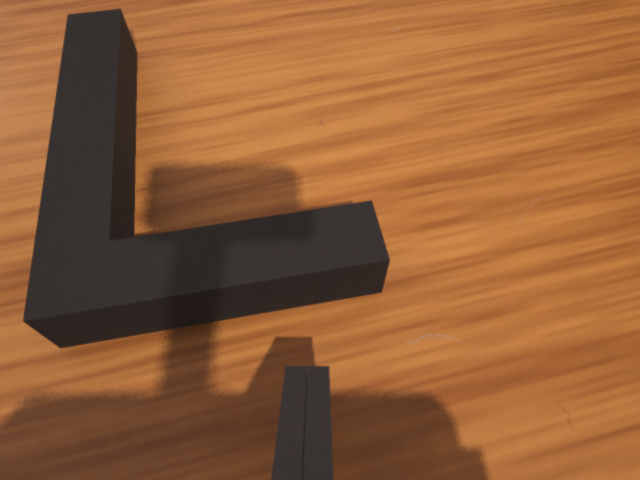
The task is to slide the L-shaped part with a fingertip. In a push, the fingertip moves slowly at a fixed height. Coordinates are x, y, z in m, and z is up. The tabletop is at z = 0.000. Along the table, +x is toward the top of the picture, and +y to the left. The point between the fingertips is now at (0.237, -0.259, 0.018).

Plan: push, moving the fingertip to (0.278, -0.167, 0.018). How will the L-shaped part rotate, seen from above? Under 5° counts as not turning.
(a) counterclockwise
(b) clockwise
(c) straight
b

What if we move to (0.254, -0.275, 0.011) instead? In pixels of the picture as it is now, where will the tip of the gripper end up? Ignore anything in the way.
(364, 339)
